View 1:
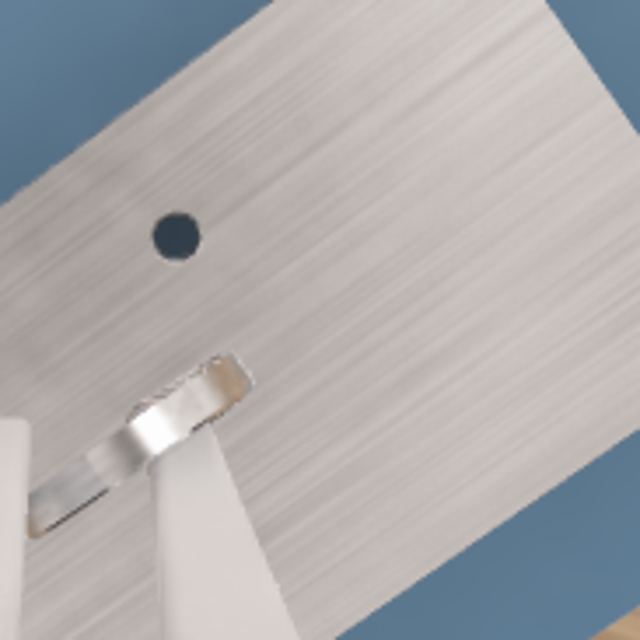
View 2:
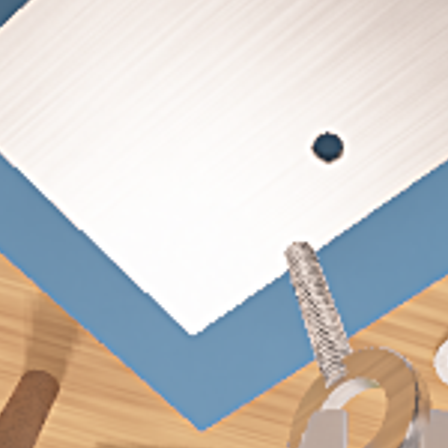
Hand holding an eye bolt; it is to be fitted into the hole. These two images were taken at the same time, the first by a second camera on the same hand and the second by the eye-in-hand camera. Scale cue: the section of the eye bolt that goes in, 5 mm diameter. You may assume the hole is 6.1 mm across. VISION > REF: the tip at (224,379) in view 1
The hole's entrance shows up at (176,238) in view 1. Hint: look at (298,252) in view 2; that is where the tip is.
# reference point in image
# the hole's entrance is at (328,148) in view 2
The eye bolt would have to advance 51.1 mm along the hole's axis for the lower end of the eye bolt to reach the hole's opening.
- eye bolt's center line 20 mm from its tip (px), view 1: (181,411)
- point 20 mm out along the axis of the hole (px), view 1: (186,273)
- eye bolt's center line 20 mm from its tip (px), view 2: (327,335)
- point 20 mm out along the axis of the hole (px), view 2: (322,188)
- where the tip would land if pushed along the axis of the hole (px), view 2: (318,132)
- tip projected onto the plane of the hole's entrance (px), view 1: (191,264)
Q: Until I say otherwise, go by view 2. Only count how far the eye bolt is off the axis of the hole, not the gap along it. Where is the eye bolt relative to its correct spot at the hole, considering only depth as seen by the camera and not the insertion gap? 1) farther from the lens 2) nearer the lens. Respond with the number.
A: 2
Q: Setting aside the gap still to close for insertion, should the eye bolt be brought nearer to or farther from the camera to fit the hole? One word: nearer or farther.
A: farther
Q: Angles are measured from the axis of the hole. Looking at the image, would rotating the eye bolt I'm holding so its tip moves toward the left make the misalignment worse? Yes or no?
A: Yes
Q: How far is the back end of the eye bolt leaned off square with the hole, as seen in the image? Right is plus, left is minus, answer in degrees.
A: 16.8°
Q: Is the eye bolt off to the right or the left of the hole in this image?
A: The left
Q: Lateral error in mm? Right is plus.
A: -2 mm
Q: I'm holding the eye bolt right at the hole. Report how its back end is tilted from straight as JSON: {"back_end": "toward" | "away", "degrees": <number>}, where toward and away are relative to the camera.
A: {"back_end": "away", "degrees": 5.9}
